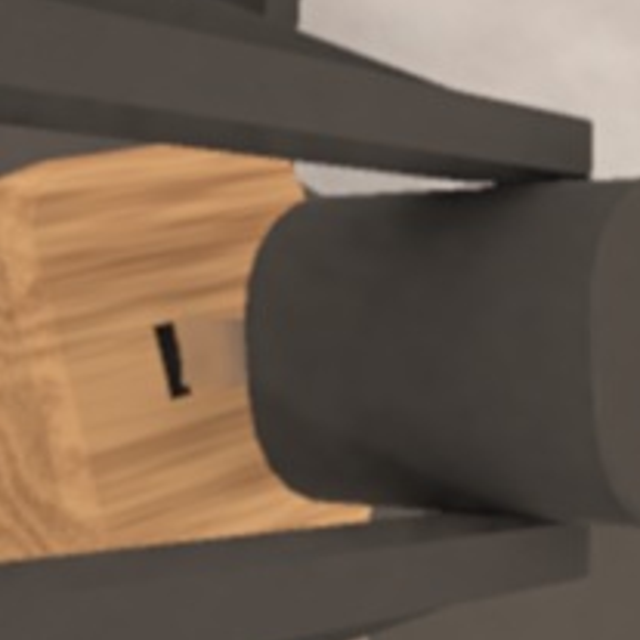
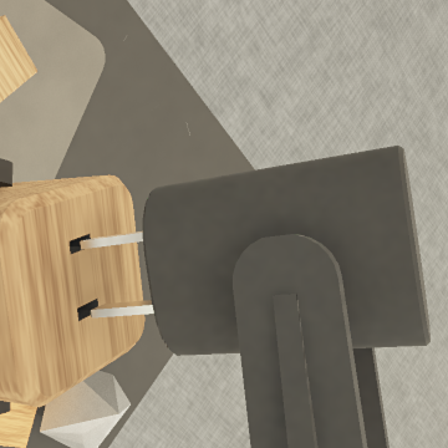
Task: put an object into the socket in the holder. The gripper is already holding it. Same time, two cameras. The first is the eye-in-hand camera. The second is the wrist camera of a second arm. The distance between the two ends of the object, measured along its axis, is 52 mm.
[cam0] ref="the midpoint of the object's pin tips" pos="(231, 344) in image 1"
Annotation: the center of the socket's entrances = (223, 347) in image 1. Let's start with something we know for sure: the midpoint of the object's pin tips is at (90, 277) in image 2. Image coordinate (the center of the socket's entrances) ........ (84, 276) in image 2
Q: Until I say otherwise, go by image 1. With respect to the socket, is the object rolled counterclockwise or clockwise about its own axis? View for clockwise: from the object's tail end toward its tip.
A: clockwise

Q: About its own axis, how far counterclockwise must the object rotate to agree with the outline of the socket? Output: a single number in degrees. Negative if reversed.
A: 5
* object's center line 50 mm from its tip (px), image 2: (402, 243)
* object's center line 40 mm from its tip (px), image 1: (572, 347)
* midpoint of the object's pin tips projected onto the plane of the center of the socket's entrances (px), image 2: (84, 277)

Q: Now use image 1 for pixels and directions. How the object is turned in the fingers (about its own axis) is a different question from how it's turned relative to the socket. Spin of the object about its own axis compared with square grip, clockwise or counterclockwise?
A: counterclockwise
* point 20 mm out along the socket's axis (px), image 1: (359, 315)
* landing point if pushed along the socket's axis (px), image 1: (222, 346)

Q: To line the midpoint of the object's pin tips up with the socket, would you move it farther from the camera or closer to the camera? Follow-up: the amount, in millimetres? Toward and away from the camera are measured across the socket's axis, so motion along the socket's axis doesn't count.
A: 0.0 mm
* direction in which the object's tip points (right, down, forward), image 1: [-0.80, 0.02, 0.59]
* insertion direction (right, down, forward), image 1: [-0.72, 0.17, 0.67]

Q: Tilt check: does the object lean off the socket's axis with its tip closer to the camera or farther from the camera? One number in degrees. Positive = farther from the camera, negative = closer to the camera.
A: -5

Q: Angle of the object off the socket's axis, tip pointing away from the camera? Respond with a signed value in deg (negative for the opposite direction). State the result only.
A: -5
